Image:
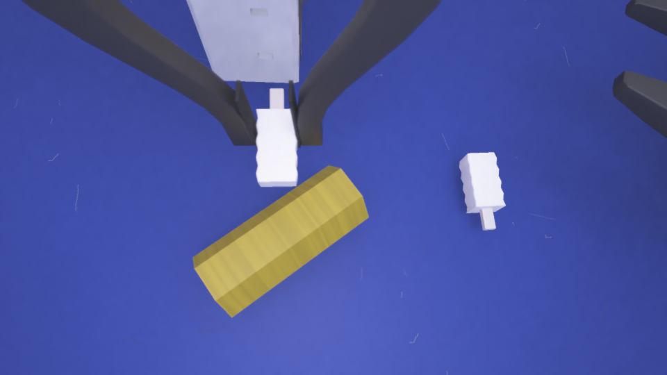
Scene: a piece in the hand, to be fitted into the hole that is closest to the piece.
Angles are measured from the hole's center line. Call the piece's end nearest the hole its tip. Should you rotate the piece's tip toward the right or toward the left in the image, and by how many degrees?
Toward the right, 3°
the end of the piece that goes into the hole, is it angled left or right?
left
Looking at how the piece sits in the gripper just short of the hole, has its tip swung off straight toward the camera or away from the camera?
Its tip has swung 8° toward the camera.
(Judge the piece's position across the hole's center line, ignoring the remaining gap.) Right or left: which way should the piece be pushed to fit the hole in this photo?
It should be pushed to the left.
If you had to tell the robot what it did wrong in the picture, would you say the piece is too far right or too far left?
I'd say it's too far right.
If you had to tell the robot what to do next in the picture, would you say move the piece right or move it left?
I'd say move it left.
